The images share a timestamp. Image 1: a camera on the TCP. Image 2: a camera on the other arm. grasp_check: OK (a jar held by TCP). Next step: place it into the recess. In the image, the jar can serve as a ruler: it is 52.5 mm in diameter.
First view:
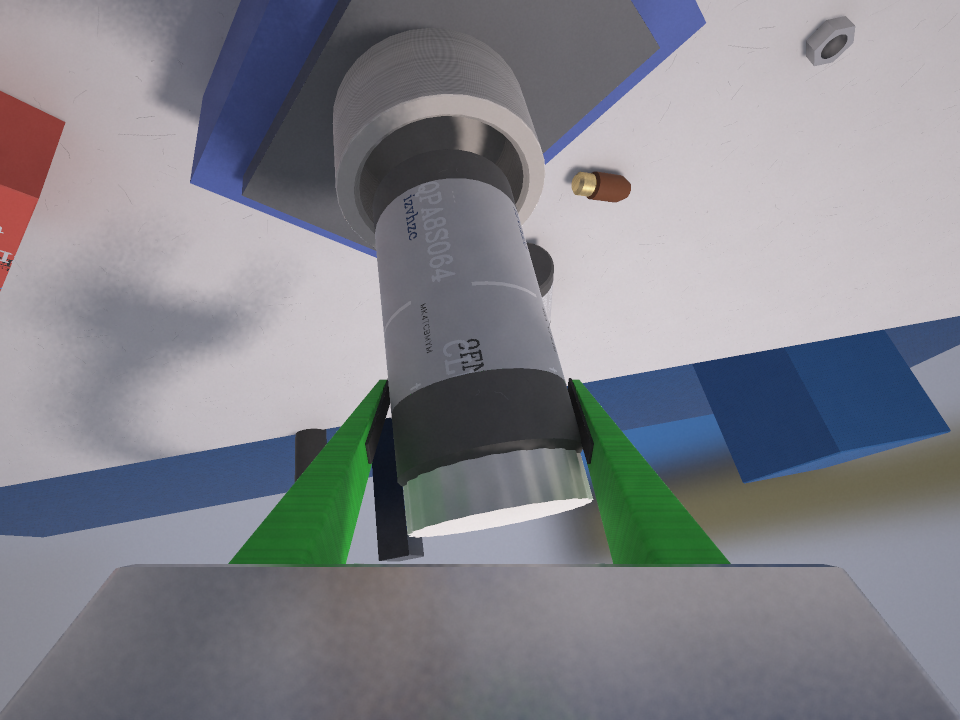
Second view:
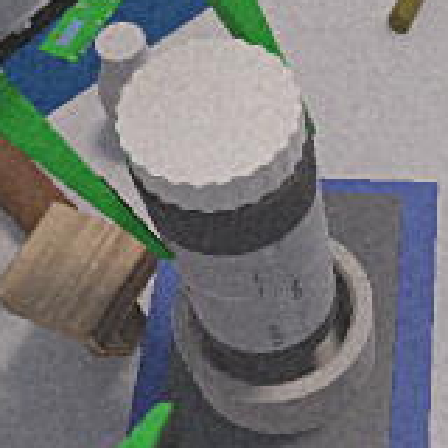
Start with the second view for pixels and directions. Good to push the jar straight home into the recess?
Yes. It's lined up and straight, so guide it straight in.
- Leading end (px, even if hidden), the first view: [443, 205]
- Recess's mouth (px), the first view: [444, 196]
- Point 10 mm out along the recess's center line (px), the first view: [448, 216]
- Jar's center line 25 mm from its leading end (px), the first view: [452, 258]
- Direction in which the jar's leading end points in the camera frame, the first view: [-0.17, -0.89, 0.42]
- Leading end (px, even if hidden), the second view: [270, 307]
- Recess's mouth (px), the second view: [272, 308]
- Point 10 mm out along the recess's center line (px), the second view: [268, 296]
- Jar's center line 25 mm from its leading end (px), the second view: [260, 275]
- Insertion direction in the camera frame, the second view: [0.02, 0.41, 0.91]
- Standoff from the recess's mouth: 4 mm
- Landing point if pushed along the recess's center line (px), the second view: [271, 311]
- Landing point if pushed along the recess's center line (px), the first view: [441, 198]

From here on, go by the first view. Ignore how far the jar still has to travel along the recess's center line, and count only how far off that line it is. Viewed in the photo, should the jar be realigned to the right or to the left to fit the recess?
Right

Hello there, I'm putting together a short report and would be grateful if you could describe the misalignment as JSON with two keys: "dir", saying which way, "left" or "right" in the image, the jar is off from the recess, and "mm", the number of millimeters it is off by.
{"dir": "left", "mm": 1}

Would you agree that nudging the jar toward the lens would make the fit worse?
No

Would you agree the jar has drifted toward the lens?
No
